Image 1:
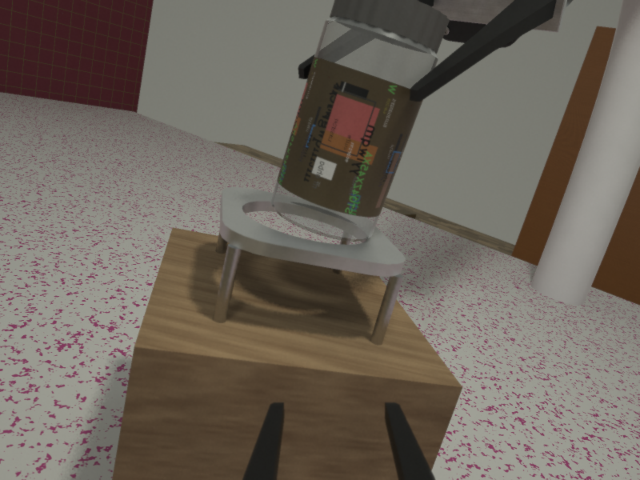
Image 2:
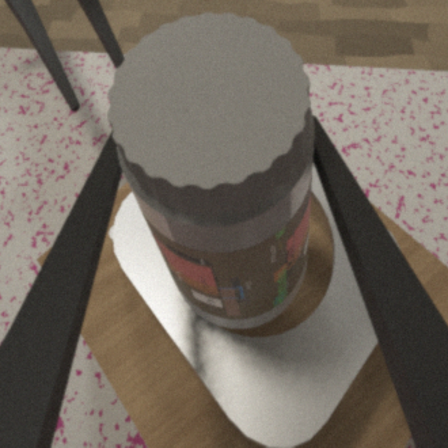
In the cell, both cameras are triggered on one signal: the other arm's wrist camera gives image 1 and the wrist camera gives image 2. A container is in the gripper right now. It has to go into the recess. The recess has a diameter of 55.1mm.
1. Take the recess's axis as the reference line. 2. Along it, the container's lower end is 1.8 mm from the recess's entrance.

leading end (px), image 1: [320, 220]
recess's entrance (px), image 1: [305, 221]
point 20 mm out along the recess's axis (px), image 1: [316, 176]
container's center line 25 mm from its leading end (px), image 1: [339, 165]
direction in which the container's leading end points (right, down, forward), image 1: [-0.31, 0.90, 0.30]
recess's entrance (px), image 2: [251, 237]
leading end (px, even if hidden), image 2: [237, 246]
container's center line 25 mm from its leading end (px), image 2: [231, 214]
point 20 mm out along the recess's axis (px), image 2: [253, 211]
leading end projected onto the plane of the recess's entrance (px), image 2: [237, 248]
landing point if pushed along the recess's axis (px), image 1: [319, 224]
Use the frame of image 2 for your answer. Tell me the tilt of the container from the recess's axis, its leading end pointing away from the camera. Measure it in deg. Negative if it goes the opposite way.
1
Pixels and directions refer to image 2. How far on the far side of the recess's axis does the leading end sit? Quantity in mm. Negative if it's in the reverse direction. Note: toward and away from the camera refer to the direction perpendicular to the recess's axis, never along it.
-4.0
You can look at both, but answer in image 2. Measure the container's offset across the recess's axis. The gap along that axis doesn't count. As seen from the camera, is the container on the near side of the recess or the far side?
near
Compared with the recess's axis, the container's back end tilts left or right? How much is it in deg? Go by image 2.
5° left
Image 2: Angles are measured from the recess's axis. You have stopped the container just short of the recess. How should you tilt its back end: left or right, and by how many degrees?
Right, 5°
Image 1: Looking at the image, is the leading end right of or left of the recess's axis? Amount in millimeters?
6.2 mm right
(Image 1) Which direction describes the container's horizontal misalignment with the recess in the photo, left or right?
Right
